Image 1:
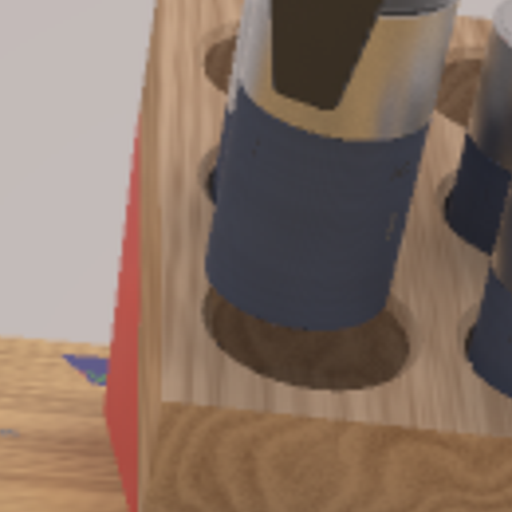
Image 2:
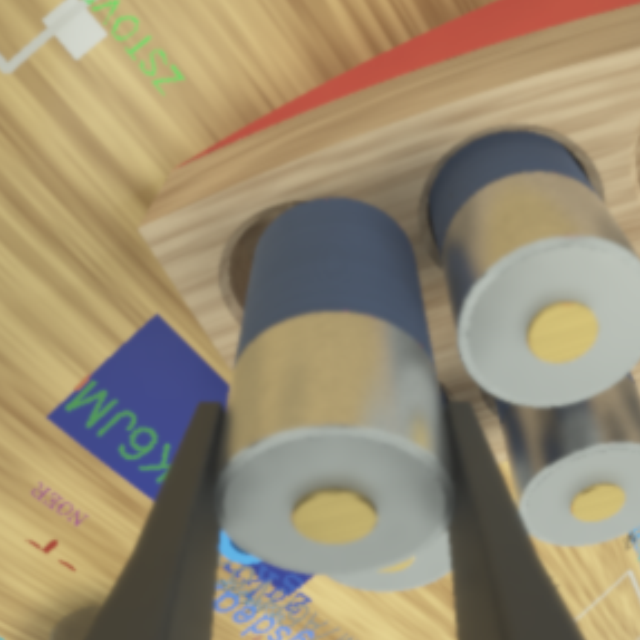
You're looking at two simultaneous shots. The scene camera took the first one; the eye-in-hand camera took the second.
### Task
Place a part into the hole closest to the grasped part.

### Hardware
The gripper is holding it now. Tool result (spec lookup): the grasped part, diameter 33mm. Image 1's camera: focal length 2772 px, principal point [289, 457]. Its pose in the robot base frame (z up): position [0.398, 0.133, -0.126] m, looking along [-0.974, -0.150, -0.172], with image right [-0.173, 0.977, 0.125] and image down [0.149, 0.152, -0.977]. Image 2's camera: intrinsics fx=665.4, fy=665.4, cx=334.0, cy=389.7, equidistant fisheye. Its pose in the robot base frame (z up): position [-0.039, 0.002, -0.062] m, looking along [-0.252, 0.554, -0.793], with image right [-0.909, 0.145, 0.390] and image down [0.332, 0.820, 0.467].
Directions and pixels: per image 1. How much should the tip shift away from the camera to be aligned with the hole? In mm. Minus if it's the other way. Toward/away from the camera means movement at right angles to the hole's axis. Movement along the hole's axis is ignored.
-6.9
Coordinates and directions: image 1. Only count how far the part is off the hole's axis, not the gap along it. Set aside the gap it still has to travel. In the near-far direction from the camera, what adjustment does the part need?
Move it nearer the camera.
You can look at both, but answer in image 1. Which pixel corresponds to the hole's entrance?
[312, 324]
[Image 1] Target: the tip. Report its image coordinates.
[296, 279]
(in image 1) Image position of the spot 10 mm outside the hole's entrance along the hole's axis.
[322, 276]
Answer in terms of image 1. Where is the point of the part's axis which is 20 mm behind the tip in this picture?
[317, 182]
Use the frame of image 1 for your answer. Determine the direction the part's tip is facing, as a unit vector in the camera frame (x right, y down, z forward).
[-0.18, 0.80, 0.57]
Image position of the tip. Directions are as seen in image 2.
[334, 269]
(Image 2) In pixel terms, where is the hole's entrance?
[308, 283]
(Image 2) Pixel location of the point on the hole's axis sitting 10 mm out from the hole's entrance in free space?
[305, 309]
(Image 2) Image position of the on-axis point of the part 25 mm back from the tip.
[334, 345]
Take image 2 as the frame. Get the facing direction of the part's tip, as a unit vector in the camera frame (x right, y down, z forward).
[0.00, -0.67, 0.74]
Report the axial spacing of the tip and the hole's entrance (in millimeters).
4.0
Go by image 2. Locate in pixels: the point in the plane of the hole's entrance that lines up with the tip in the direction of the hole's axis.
[335, 259]
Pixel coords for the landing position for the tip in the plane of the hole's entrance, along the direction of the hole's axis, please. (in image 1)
[292, 298]
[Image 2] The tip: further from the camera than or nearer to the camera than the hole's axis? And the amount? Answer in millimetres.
6.4 mm nearer
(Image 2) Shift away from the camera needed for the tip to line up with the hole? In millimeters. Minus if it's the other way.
6.4
